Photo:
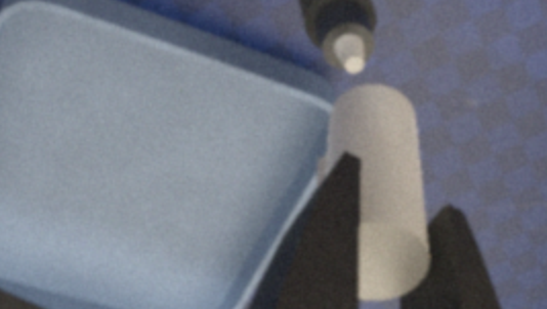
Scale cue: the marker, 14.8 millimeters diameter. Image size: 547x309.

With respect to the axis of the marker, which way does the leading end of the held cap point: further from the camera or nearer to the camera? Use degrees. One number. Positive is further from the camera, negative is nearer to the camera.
3.0
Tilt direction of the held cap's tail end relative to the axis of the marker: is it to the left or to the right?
Left
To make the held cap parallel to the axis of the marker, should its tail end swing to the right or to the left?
Right
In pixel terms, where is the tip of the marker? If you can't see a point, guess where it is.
(354, 64)
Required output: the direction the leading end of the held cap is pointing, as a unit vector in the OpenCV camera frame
[-0.02, -0.67, 0.74]
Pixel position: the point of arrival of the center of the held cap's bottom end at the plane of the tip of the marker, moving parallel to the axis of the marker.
(354, 64)
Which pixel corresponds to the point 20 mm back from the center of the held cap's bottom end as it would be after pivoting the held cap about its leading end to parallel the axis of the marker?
(389, 176)
